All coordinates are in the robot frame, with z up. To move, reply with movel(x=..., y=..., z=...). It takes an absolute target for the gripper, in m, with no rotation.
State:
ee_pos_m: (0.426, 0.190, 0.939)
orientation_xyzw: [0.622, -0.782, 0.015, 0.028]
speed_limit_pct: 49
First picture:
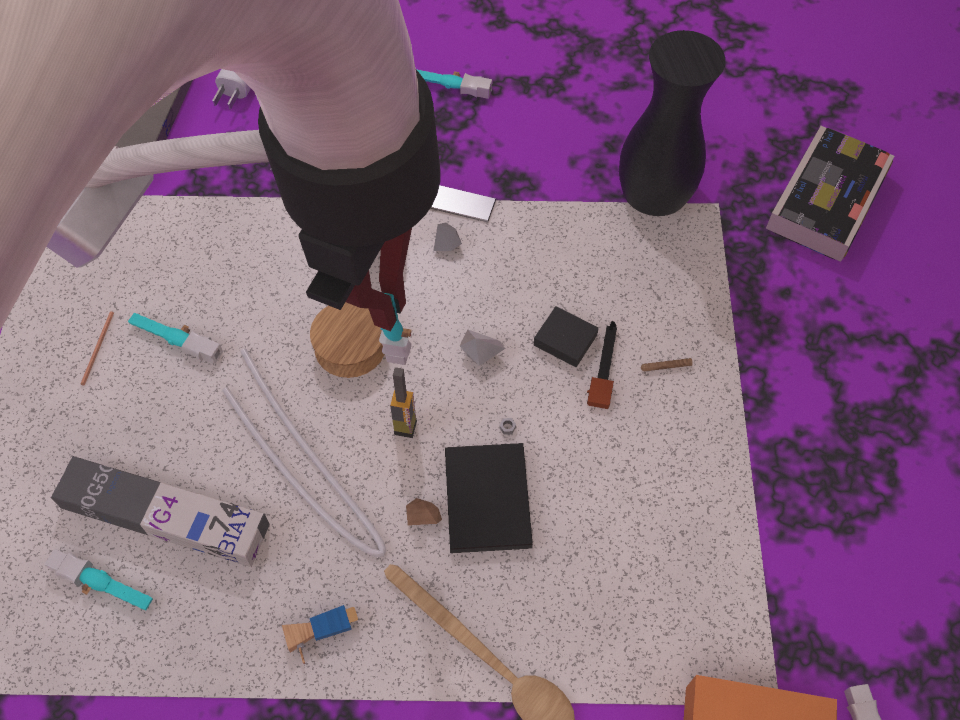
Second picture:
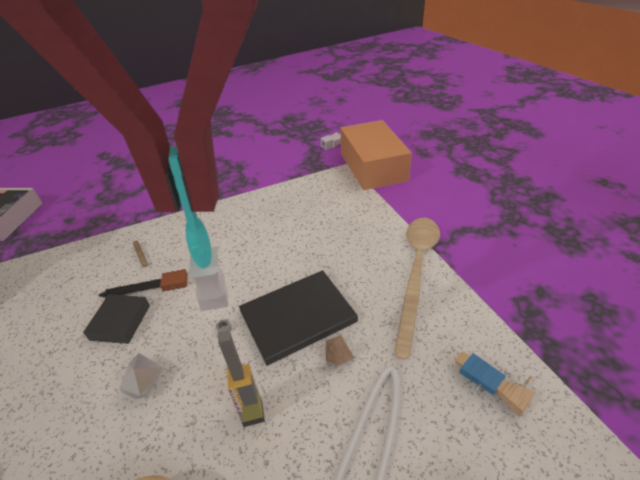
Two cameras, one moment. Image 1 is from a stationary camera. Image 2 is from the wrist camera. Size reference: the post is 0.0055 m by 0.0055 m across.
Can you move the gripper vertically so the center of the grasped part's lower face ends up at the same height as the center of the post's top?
movel(x=0.426, y=0.190, z=0.916)
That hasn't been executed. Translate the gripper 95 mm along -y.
movel(x=0.426, y=0.095, z=0.939)
